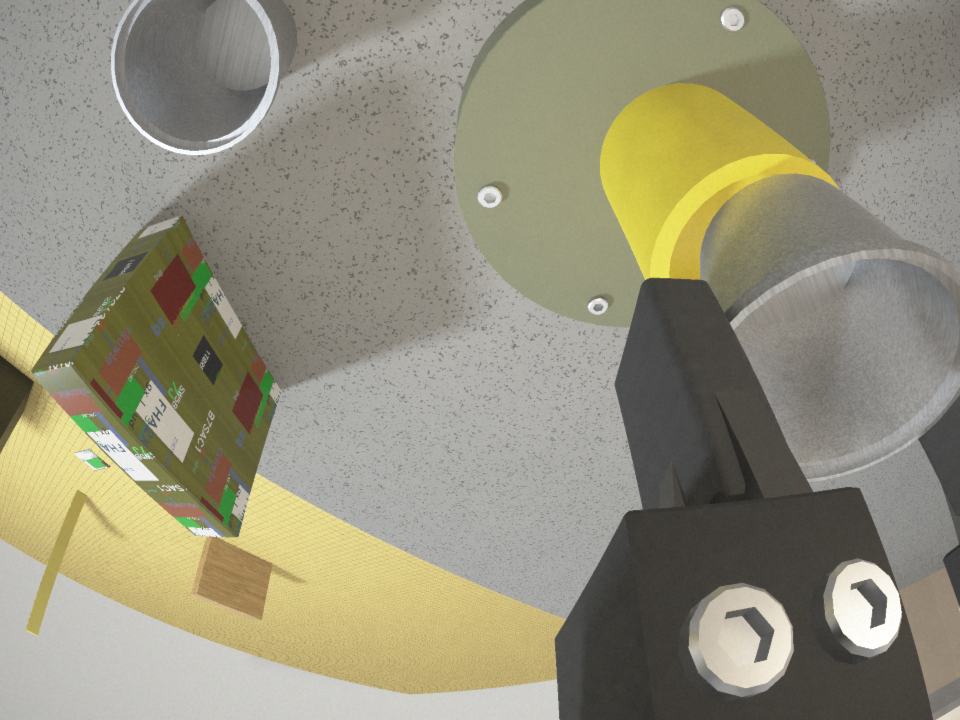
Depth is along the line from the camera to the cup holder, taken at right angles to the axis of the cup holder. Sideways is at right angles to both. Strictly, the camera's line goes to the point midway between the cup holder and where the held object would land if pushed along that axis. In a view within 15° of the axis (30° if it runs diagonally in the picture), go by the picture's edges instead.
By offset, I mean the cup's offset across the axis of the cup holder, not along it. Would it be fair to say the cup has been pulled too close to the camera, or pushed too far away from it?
pulled
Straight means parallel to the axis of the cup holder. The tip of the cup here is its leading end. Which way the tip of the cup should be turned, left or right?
It should be turned to the left.
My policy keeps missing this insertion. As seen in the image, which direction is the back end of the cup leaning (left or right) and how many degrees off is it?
Left, 7 degrees
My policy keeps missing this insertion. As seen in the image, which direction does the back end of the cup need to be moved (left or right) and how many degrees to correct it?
Right, 7 degrees
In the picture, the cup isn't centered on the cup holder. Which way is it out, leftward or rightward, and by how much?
Rightward, 4 mm
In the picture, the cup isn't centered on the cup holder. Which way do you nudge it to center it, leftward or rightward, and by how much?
Leftward, 4 mm
